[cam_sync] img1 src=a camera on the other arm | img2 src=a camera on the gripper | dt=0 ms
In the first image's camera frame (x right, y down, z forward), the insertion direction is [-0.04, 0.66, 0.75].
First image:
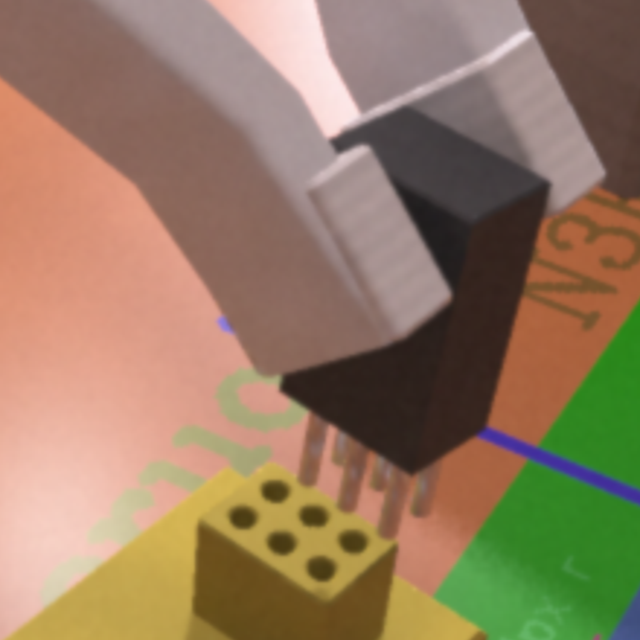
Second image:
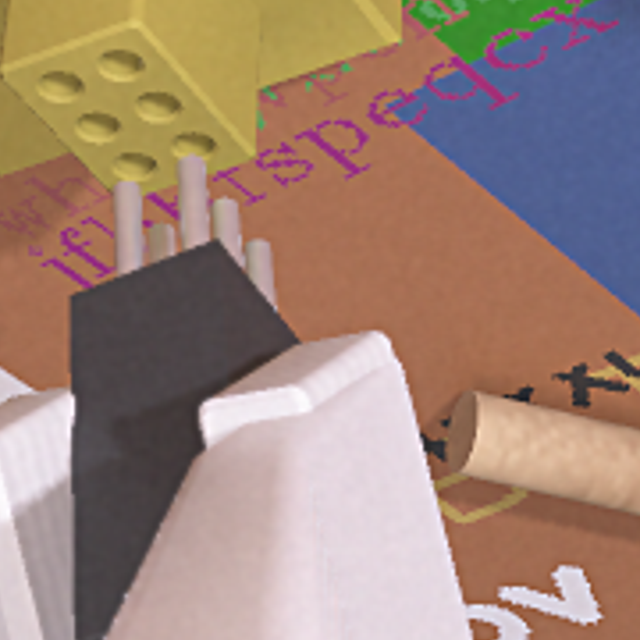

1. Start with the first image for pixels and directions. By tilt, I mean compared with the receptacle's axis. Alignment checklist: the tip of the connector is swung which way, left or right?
left
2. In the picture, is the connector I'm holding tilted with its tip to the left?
Yes
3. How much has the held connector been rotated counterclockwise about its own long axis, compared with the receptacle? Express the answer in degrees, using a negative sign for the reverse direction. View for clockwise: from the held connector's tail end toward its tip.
-3
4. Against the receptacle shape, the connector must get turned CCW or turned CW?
CCW
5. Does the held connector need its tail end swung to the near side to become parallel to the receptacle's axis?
Yes
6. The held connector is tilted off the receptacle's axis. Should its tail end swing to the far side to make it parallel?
No
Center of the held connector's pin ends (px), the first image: [363, 496]
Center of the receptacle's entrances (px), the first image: [298, 529]
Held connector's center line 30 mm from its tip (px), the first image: [422, 228]
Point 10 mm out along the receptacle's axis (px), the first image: [306, 457]
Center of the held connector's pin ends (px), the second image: [192, 219]
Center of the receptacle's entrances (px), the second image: [127, 117]
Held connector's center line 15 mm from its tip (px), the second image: [203, 390]
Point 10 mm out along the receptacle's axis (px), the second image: [118, 229]
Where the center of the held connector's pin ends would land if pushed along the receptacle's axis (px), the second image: [197, 148]
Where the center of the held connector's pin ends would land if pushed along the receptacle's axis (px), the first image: [356, 541]
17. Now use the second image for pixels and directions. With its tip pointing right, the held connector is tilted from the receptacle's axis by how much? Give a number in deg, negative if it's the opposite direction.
-5
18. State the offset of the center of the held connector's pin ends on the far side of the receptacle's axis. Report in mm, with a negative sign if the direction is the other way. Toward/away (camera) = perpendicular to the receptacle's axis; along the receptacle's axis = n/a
2.9
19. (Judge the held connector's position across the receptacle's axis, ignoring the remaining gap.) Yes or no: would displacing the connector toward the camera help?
Yes
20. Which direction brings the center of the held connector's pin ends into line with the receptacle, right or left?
Left
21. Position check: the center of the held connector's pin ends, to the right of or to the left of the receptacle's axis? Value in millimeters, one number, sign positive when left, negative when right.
-5.1
